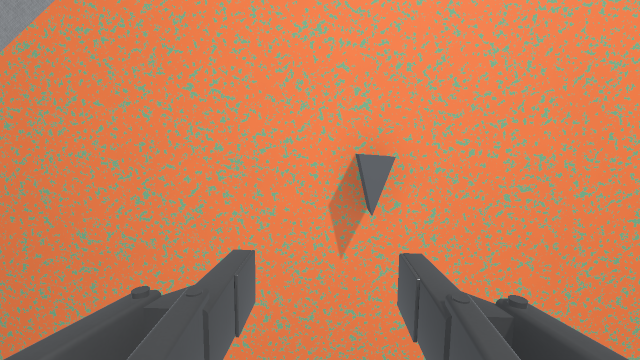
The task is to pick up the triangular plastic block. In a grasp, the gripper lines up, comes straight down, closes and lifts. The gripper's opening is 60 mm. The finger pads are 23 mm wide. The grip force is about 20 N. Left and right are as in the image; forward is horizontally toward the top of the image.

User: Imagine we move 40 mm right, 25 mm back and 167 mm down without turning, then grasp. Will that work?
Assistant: No.
